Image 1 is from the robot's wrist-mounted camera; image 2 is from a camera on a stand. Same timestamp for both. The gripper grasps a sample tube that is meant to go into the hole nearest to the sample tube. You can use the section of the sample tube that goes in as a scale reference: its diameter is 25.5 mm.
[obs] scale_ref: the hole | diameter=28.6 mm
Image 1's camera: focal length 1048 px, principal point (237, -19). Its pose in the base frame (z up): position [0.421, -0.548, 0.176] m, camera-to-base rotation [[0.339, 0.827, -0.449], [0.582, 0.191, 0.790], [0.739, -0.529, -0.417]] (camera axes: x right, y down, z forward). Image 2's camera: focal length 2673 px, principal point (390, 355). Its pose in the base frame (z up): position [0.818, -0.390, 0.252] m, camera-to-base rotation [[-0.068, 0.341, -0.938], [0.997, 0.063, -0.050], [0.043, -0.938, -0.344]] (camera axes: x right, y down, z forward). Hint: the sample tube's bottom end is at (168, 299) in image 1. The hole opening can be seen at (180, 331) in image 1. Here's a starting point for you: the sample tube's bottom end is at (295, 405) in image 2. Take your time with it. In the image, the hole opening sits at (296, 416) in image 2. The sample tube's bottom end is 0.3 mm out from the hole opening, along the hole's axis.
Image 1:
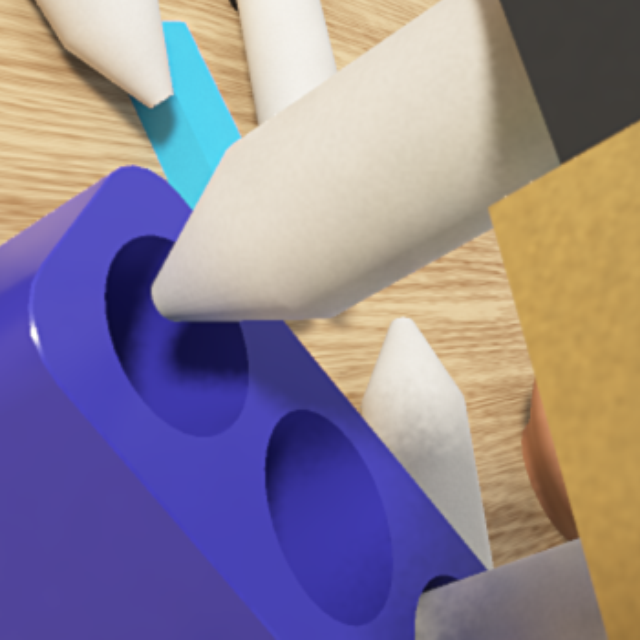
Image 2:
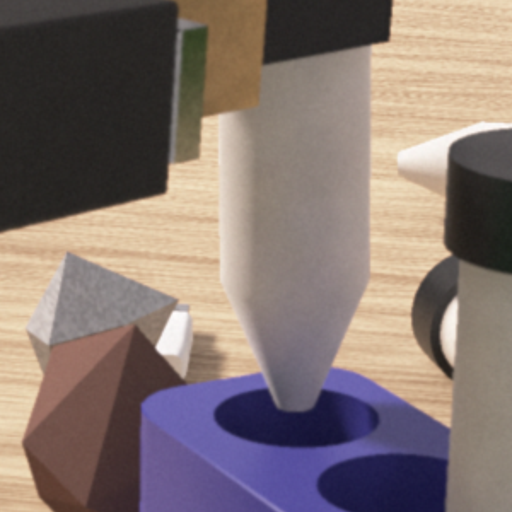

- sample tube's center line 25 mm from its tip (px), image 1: (299, 218)
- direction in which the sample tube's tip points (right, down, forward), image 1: [-0.71, 0.55, 0.43]
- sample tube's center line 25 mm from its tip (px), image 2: (295, 266)
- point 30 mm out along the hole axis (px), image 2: (302, 249)
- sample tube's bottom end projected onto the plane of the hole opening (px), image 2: (295, 406)
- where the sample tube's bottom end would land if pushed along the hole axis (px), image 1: (167, 300)
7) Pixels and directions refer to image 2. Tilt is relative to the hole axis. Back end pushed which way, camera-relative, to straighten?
Toward the camera.
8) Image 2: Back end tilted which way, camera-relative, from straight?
Away from the camera.
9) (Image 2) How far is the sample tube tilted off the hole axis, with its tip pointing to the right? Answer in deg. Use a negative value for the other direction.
2
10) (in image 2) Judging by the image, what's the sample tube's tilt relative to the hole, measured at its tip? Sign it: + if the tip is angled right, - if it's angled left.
2°
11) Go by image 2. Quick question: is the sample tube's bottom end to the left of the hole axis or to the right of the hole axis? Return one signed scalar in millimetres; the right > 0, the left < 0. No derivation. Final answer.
0
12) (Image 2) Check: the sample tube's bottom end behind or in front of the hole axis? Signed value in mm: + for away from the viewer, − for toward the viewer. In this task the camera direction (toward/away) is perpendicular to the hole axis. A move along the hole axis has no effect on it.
5
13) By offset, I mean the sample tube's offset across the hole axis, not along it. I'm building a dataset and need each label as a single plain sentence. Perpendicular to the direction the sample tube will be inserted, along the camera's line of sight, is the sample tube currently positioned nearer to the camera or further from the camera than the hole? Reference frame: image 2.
It is positioned further from the camera.
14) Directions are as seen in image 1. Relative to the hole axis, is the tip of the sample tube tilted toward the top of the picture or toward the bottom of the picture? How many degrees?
down, 2 degrees
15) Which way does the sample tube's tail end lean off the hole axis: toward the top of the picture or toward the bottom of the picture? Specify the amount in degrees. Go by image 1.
up, 2 degrees
